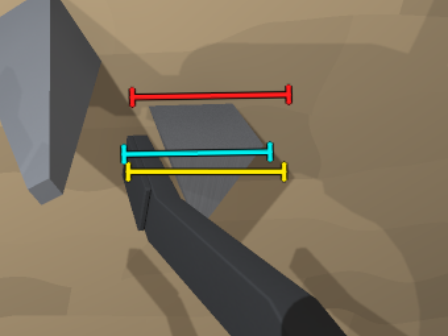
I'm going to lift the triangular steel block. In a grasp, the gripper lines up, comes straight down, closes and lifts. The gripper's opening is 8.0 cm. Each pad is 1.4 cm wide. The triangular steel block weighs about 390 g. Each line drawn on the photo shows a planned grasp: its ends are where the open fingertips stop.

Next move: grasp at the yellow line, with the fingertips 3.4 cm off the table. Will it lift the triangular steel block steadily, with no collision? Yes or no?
Yes
